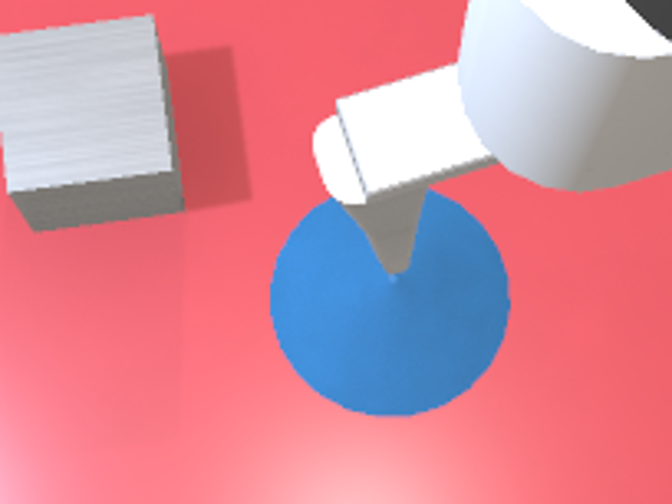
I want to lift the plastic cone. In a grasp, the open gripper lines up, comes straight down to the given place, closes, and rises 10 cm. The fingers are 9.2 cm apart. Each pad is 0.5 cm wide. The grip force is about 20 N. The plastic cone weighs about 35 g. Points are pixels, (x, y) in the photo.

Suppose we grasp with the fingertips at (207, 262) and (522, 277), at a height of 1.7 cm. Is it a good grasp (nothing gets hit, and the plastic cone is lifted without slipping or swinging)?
No
